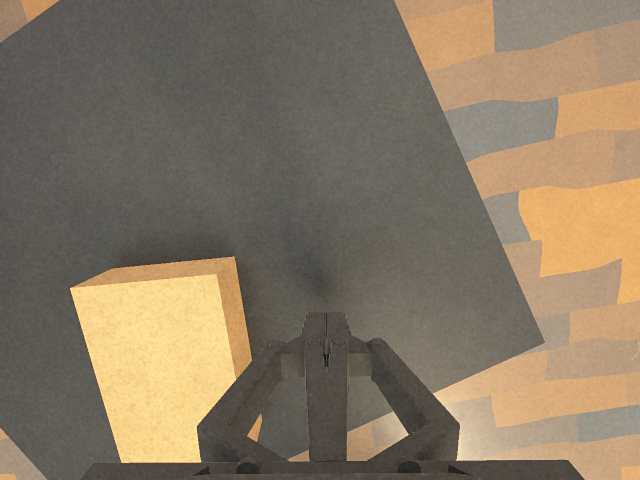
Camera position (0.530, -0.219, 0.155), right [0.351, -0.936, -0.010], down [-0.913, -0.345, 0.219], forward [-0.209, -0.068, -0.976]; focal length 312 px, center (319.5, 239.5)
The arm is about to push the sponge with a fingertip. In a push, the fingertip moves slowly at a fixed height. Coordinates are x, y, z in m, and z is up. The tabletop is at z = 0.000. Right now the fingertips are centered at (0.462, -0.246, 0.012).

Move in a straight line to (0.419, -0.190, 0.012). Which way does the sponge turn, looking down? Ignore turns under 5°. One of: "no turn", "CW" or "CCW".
no turn

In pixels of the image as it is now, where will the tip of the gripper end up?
(194, 356)

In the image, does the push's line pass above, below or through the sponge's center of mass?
Through it

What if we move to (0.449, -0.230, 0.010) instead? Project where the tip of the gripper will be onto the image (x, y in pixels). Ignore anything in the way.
(286, 331)

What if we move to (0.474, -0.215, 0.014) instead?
(273, 279)
